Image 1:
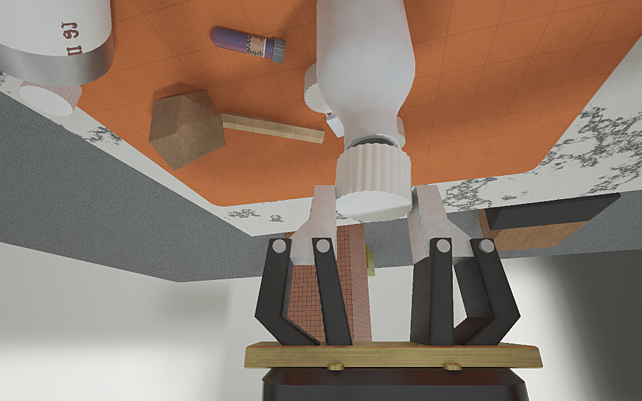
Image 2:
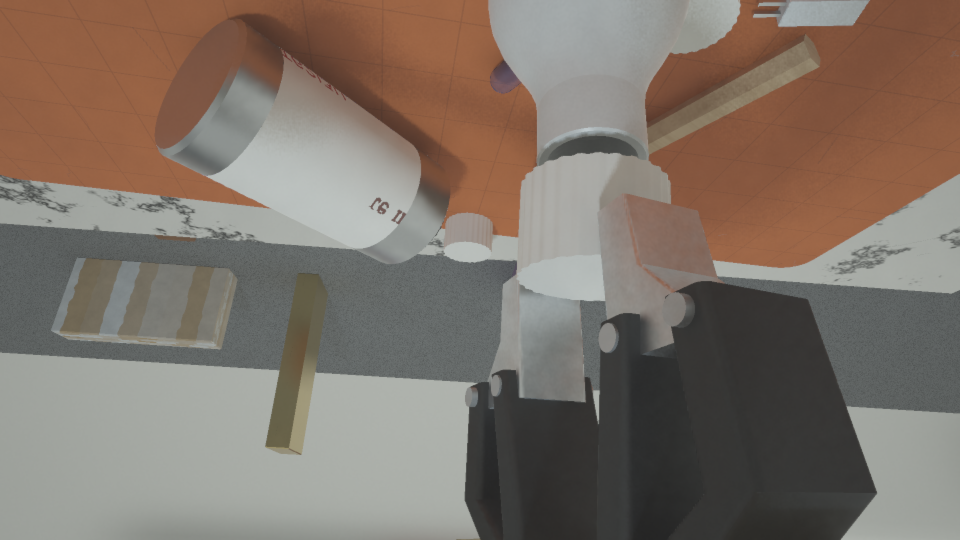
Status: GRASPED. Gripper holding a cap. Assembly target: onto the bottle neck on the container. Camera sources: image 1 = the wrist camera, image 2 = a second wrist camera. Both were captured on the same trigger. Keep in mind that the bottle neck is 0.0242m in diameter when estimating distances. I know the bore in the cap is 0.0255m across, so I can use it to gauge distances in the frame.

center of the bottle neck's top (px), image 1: (372, 151)
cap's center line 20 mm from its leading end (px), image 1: (372, 206)
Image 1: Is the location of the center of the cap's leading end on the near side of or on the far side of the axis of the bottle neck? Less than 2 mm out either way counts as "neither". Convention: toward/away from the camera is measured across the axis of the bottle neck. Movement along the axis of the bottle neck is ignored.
neither
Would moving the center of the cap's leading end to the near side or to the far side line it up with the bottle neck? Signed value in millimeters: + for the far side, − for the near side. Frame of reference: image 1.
-0.2
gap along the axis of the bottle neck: 6.5 mm
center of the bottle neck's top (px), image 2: (591, 163)
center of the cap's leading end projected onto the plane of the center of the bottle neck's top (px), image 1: (371, 152)
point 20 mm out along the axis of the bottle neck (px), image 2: (594, 245)
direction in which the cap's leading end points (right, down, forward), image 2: [0.07, -0.95, 0.31]
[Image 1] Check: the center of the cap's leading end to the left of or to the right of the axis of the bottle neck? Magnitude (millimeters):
left, 0.1 mm
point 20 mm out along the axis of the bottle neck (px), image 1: (375, 191)
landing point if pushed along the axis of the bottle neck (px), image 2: (592, 163)
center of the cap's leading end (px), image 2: (593, 189)
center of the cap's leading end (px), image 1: (373, 164)
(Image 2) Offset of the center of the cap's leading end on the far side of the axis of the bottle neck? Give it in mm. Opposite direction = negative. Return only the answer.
0.2
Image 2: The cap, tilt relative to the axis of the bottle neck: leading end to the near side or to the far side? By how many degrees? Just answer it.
near side, 5°
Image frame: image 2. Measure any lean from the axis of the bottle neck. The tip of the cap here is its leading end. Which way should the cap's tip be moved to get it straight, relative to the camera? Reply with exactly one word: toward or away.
away
